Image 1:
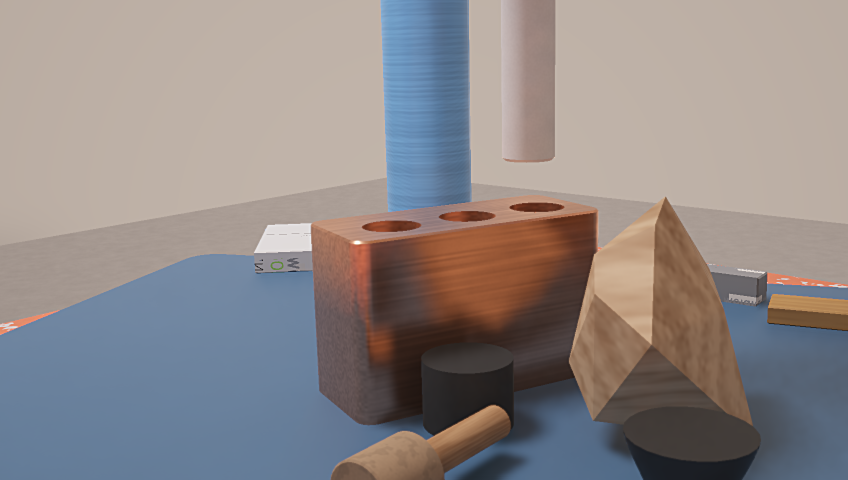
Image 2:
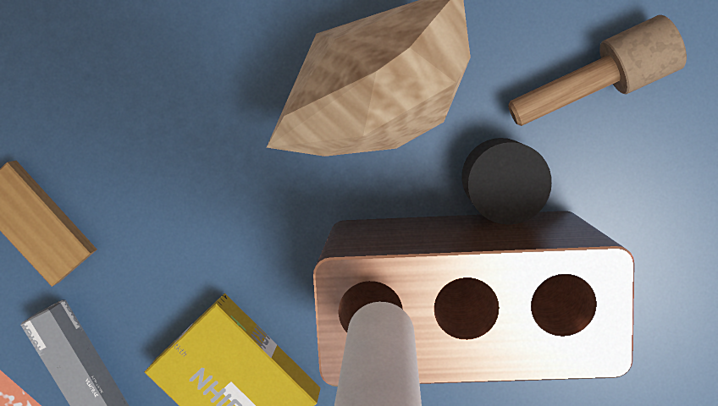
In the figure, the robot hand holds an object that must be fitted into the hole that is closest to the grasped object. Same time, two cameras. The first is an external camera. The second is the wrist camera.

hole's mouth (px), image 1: (536, 207)
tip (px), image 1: (528, 159)
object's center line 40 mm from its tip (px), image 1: (528, 37)
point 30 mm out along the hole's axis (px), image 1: (536, 118)
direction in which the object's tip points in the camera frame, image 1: [0.03, 0.98, 0.21]
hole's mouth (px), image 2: (370, 312)
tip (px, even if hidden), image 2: (381, 332)
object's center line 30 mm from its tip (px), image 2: (379, 380)
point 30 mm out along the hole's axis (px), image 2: (367, 351)
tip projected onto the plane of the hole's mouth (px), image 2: (381, 312)
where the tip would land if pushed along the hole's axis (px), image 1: (528, 208)
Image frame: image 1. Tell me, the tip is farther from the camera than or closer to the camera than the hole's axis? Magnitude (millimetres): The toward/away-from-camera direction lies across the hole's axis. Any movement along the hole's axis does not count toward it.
closer, 2 mm
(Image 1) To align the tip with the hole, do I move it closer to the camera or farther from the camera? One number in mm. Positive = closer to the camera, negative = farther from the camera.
-2
